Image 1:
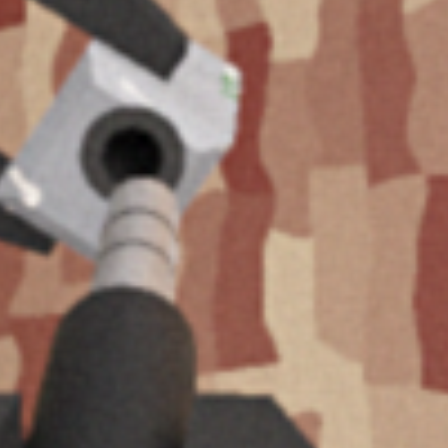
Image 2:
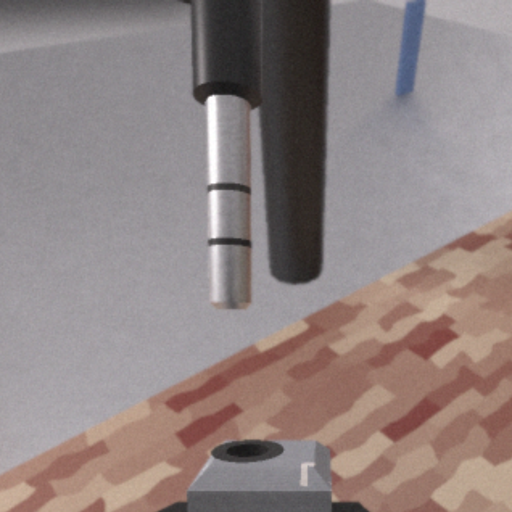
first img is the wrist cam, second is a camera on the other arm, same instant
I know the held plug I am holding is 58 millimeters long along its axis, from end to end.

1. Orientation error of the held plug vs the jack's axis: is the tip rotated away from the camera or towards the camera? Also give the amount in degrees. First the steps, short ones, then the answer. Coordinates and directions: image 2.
If it were straight, the held plug would be seen about 88° from end-on
It's seen about 92° from end-on
Its tail end leans 92 - 88 = 4° away from the camera, so its tip points towards the camera
=> towards, 4 deg
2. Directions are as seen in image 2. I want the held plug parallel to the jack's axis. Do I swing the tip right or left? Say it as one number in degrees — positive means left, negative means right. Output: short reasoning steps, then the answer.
Tip at (231, 309)
30 mm back along its center line: (228, 97)
If it were straight, that would be at (223, 92)
The difference has a component of 4.3 px right
At about 7.21 px/mm, that's 4.3 / 7.21 = 0.6 mm
Its tail end leans asin(0.6 / 30) = 1° that way, so its tip points left
=> -1
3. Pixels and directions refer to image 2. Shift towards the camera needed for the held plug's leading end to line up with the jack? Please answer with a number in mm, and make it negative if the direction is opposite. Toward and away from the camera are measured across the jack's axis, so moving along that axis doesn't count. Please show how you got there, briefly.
Image 2: tip at (231, 309), jack at (247, 450)
Image 1: tip at (143, 209), jack at (132, 156)
Let g be the gap along the axis, d the offset away from image 2's camera, and s the offset to the right in image 2
s ≈ -1.8 mm
In image 2 it looks 21.3 mm out along the axis: 0.95 g + 0.31 d = 21.3
In image 1 it looks 2.6 mm across the axis (right is positive): 1.0 d - 0.05 s = 2.6
Solving: g = 21.6 mm, d = 2.5 mm
=> 2.5
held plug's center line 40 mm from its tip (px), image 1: (114, 422)
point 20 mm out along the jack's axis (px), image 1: (111, 211)
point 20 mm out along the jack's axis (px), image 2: (243, 320)
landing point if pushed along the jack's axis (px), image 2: (235, 446)
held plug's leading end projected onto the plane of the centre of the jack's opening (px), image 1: (161, 151)
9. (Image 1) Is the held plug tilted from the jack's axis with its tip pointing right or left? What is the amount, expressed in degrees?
left, 3 deg
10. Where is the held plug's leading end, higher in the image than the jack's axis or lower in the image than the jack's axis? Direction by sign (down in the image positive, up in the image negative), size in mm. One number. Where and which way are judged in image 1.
-0.6
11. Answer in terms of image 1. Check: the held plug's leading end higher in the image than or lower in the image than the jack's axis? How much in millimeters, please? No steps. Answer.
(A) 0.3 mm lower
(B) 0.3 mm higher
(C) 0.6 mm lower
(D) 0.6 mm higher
D
